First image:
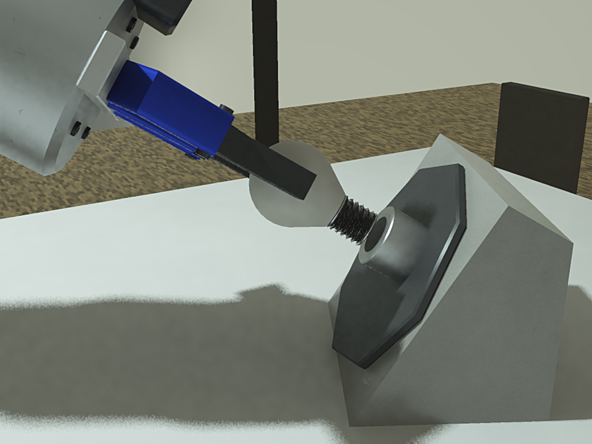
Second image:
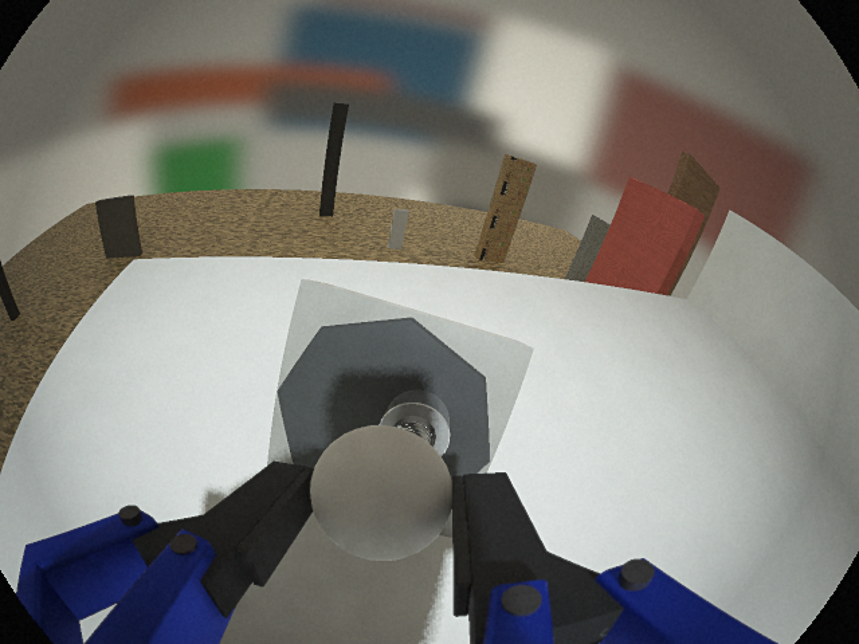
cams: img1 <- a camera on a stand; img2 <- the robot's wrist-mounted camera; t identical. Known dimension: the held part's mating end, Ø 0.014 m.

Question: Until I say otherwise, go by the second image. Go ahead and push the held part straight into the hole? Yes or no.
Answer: No. Swing the held part's tail end 7 deg to the right, pivoting on its leading end. Then guide it straight in.
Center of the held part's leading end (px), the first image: (367, 230)
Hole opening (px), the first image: (375, 234)
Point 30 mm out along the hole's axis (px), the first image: (303, 195)
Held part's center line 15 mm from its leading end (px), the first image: (332, 208)
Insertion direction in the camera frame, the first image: [0.86, 0.46, 0.21]
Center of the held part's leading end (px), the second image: (412, 440)
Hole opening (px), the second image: (413, 436)
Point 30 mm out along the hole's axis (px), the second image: (401, 487)
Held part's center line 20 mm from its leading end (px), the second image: (395, 469)
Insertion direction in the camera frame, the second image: [0.06, -0.05, 1.00]
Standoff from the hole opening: 3 mm
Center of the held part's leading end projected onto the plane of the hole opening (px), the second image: (413, 436)
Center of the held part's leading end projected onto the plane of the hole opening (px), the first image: (375, 234)
